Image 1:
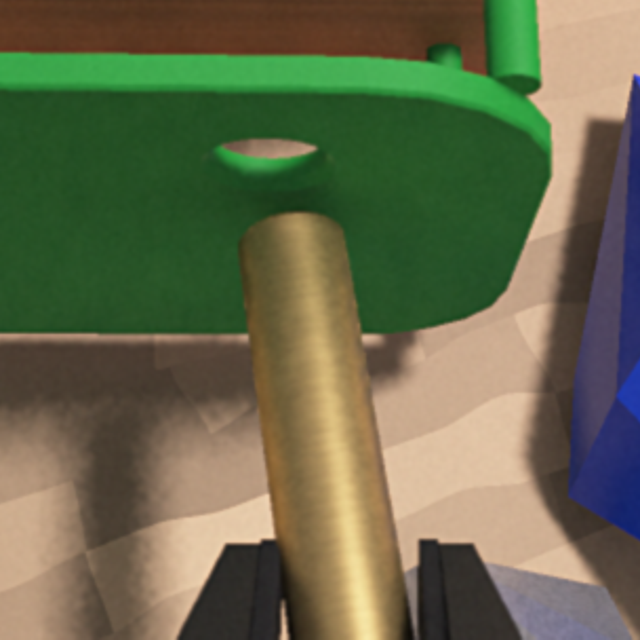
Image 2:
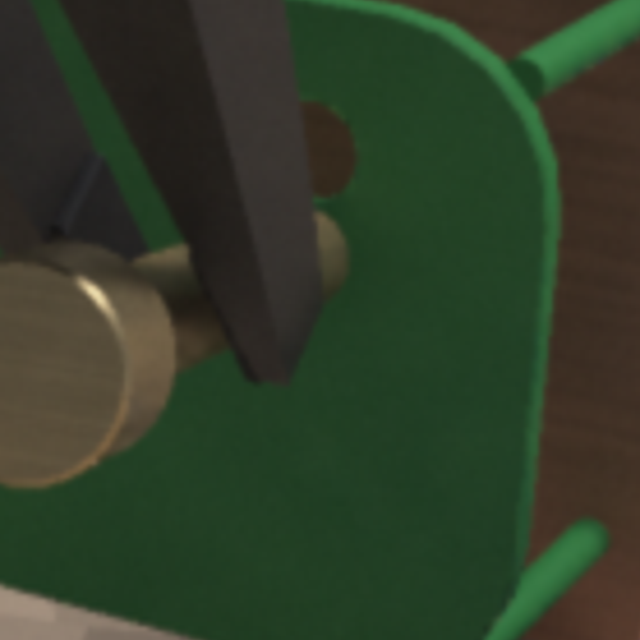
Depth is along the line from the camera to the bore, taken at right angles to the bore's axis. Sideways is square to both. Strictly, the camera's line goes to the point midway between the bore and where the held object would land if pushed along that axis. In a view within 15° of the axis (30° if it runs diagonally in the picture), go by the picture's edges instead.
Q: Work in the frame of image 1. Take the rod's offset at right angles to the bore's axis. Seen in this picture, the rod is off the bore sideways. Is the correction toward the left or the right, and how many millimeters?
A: Toward the left, 2.2 mm
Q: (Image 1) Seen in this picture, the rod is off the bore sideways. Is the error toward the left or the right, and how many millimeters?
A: Toward the right, 2.2 mm
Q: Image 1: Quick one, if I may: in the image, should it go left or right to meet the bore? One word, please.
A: left
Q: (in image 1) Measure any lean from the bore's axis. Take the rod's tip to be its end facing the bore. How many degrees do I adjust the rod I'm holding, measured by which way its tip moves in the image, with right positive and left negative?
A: 8.3°
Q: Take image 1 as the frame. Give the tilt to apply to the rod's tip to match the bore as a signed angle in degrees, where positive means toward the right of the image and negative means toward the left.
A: +8.3°
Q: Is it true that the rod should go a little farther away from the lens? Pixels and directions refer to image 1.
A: No
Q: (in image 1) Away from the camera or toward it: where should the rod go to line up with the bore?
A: Toward it
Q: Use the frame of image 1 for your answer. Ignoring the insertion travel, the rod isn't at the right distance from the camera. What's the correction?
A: Bring it closer to the camera.
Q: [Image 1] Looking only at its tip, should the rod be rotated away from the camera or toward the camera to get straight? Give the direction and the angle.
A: Toward the camera, 11.3°
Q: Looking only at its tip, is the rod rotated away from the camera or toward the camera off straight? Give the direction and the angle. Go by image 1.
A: Away from the camera, 11.3°
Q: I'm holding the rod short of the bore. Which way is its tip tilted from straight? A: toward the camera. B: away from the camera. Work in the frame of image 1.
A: B
